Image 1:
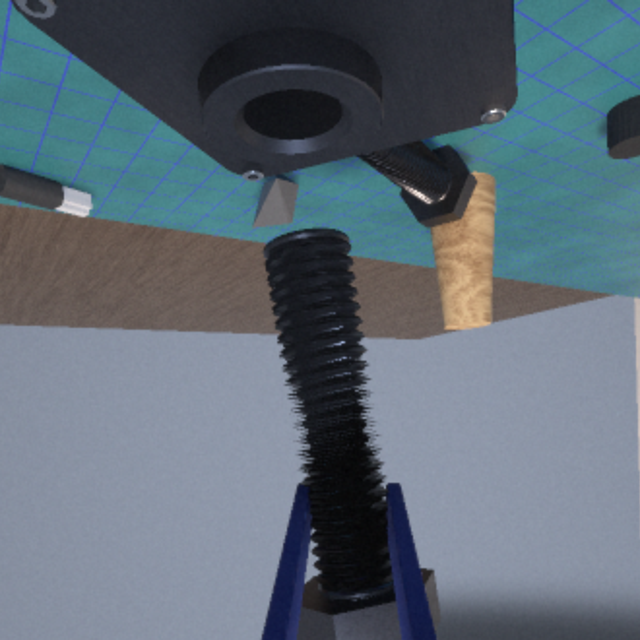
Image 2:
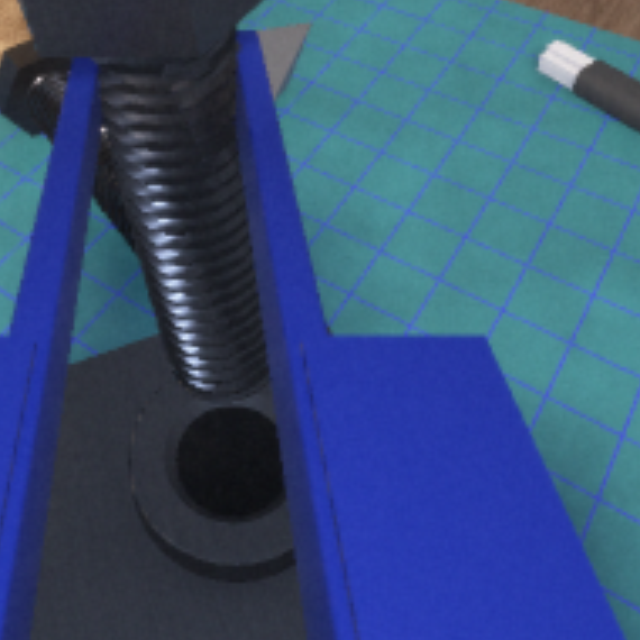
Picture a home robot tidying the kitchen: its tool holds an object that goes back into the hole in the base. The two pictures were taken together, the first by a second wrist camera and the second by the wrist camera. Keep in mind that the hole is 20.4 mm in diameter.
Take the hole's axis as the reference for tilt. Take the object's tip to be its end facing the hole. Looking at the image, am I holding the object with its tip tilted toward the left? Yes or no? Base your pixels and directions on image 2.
No

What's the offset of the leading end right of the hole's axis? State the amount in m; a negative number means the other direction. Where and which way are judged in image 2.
0.000

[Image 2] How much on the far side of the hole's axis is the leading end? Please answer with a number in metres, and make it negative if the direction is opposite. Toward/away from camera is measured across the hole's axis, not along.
0.005

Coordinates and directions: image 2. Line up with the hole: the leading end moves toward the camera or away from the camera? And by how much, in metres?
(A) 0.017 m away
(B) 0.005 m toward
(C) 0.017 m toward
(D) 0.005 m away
B

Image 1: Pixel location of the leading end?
[305, 243]

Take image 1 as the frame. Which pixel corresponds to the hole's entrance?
[293, 125]

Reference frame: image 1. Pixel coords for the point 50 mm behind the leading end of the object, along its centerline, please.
[341, 468]

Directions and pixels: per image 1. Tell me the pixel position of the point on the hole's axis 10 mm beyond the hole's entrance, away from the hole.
[297, 175]

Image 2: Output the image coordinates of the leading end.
[224, 351]

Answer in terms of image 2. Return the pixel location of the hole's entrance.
[232, 452]

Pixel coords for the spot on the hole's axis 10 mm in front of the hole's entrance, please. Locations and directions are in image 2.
[230, 421]

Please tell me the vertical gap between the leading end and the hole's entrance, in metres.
0.022 m

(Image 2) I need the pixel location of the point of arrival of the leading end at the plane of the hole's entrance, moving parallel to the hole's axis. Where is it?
[229, 424]

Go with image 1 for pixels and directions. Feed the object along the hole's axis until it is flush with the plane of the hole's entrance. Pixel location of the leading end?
[297, 137]
